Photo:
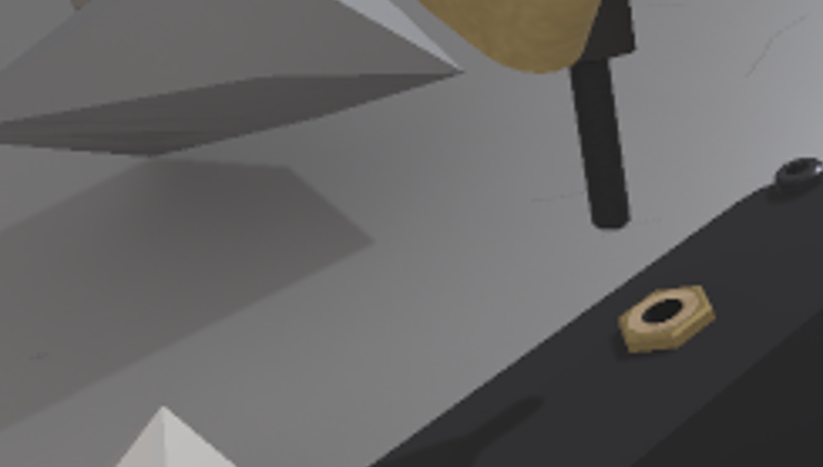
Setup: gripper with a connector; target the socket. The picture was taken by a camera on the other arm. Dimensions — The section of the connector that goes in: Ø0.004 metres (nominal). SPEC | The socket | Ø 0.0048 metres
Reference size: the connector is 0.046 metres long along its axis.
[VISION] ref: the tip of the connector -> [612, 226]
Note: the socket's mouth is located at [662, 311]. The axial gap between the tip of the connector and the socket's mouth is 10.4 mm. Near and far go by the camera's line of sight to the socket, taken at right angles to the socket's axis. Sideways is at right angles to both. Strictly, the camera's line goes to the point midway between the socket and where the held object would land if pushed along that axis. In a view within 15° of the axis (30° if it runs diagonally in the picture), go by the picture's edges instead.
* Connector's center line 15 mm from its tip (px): [591, 82]
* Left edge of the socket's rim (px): [642, 319]
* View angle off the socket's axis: 62°
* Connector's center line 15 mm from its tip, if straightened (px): [554, 95]
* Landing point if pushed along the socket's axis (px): [648, 308]
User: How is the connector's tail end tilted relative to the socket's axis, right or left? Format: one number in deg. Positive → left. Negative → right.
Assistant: -15
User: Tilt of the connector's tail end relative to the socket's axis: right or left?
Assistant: Right
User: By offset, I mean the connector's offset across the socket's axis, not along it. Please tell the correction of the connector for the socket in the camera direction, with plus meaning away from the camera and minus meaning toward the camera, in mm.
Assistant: -2.0 mm
